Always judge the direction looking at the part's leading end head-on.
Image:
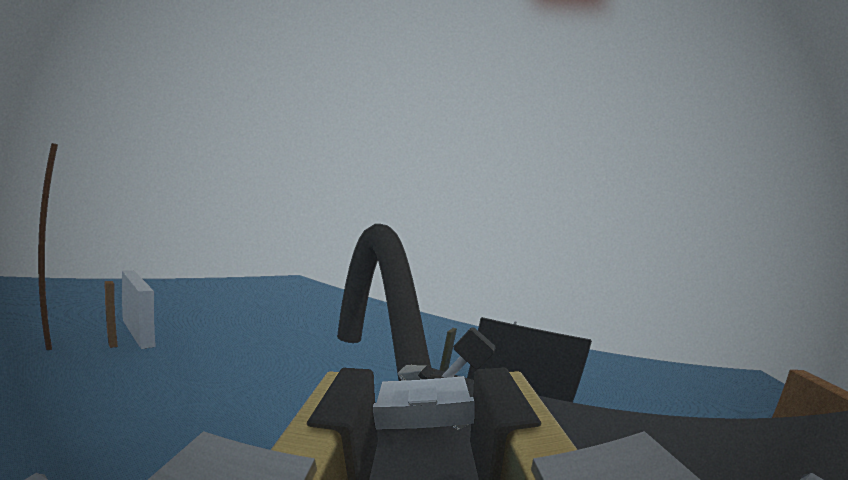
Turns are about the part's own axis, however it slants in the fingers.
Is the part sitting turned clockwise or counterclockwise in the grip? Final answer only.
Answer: Clockwise
